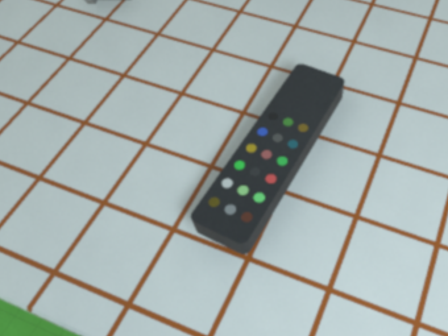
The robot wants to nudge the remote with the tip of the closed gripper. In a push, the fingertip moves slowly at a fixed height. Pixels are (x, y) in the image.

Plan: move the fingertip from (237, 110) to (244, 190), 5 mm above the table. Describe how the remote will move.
It slides, and turns counterclockwise by about 15° (seen from above).
